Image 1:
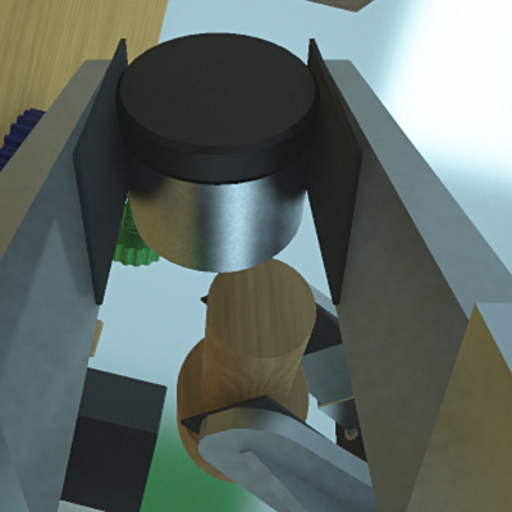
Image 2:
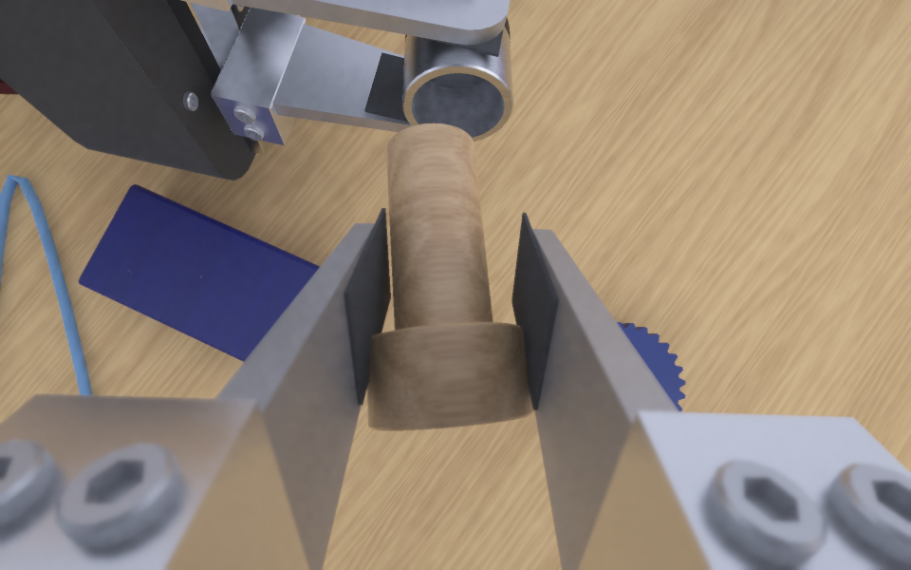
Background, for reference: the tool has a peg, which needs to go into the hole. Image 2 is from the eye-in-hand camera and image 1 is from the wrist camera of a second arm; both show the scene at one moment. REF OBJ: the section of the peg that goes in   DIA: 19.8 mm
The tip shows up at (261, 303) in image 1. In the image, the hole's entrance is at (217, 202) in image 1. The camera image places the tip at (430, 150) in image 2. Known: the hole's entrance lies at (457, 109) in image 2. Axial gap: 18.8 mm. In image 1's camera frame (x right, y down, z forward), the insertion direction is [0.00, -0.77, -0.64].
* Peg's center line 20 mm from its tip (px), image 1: (251, 350)
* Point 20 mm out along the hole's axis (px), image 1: (217, 273)
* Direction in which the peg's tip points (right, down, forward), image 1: [0.05, -0.71, -0.71]
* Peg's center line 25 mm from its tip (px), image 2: (438, 256)
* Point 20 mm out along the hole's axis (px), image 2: (457, 177)
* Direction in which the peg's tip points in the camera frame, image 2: [-0.08, -0.97, 0.24]
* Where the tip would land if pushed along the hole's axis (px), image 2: (432, 83)
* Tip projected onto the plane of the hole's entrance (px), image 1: (267, 236)
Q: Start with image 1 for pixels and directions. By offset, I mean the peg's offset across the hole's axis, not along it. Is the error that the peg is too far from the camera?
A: No
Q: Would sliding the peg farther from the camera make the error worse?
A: No
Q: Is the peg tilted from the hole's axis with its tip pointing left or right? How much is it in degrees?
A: 3 degrees right
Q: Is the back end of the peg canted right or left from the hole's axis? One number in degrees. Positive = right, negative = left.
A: -3
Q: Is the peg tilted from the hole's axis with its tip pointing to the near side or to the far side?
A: Near side
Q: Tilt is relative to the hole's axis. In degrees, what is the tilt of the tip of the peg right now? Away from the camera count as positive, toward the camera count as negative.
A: -5°
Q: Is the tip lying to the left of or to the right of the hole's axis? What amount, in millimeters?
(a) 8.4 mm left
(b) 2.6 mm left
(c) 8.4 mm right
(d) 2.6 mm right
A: c
